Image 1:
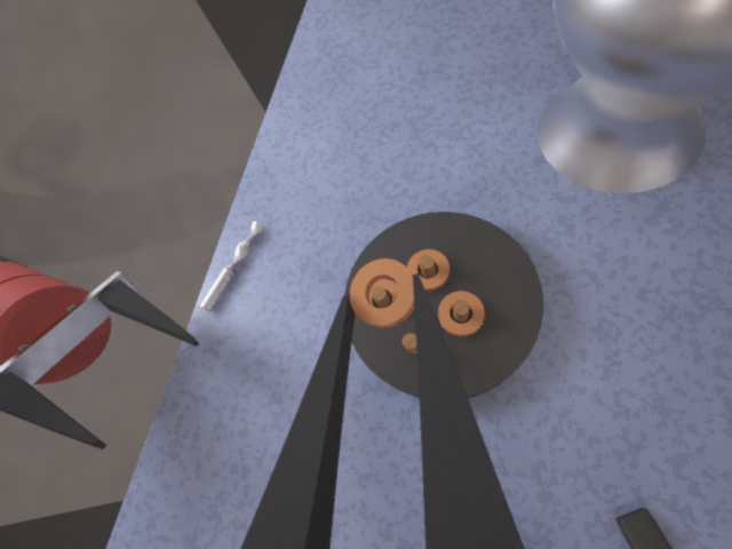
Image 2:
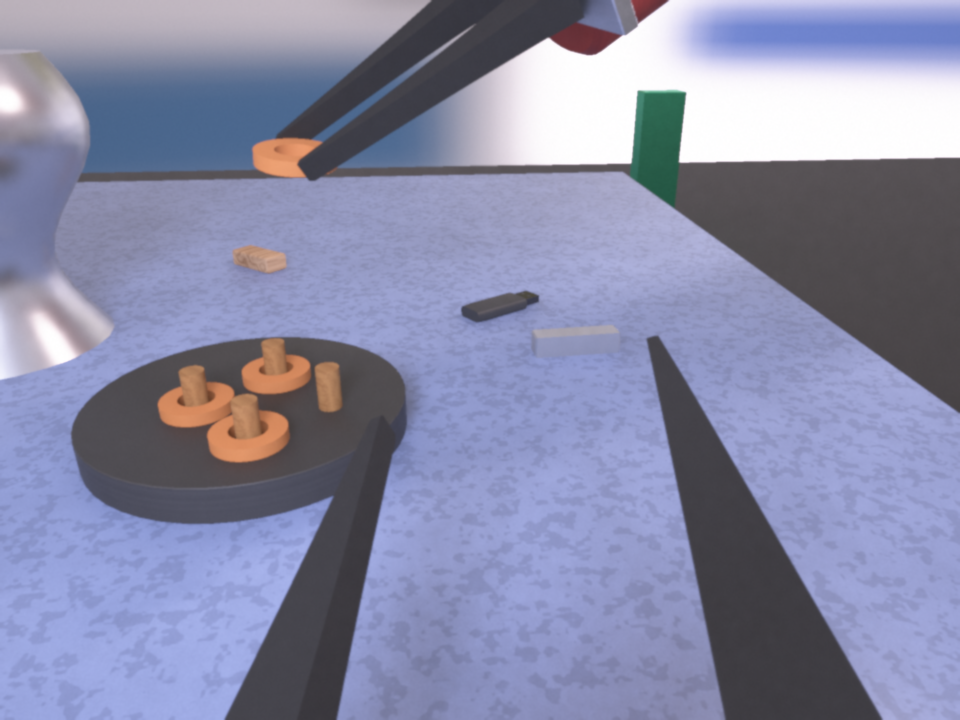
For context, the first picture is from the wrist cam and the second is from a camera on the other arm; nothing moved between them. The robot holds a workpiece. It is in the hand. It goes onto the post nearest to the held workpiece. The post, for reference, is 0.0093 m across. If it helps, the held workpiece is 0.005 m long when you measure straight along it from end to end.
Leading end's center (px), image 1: (385, 294)
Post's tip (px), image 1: (409, 340)
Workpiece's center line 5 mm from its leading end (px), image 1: (381, 291)
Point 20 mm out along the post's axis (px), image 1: (405, 333)
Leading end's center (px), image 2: (296, 165)
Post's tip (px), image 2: (326, 367)
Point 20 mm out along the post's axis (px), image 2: (322, 319)
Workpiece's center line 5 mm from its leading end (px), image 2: (295, 150)
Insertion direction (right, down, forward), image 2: [0.00, 0.91, 0.42]
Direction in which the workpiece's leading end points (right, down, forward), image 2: [-0.09, 0.85, 0.51]
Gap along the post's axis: 78.4 mm
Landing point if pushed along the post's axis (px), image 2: (317, 368)
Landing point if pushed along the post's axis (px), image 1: (408, 334)
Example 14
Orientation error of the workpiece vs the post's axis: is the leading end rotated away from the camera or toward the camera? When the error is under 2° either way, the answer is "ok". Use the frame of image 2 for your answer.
Away
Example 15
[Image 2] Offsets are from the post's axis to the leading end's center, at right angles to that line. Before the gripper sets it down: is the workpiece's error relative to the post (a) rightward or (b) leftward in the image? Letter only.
b
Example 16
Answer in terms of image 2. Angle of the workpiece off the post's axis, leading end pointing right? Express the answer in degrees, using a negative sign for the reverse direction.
-4
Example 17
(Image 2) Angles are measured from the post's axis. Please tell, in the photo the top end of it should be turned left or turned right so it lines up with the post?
left
